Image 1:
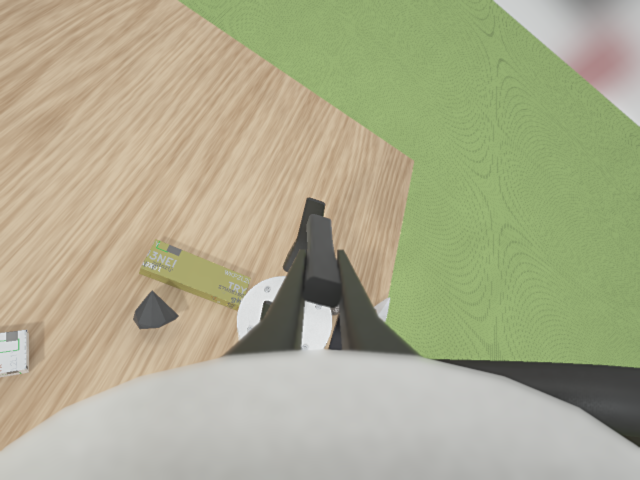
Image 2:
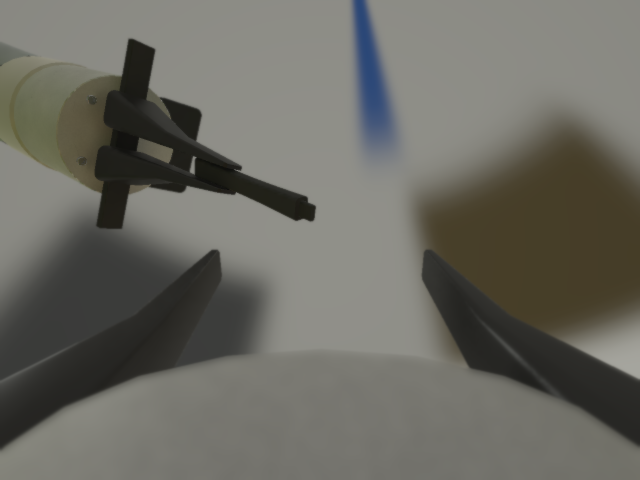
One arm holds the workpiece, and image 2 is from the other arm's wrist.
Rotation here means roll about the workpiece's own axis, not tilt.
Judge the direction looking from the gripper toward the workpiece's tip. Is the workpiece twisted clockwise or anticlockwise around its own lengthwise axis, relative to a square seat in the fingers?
Clockwise

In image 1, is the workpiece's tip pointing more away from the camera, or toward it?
Away

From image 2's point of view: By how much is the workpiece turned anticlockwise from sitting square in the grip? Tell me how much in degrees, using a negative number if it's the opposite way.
+17

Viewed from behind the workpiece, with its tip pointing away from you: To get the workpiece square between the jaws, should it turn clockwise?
No

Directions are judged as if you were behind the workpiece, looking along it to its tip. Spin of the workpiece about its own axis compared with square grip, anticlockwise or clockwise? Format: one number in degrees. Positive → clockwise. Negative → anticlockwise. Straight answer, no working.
+17
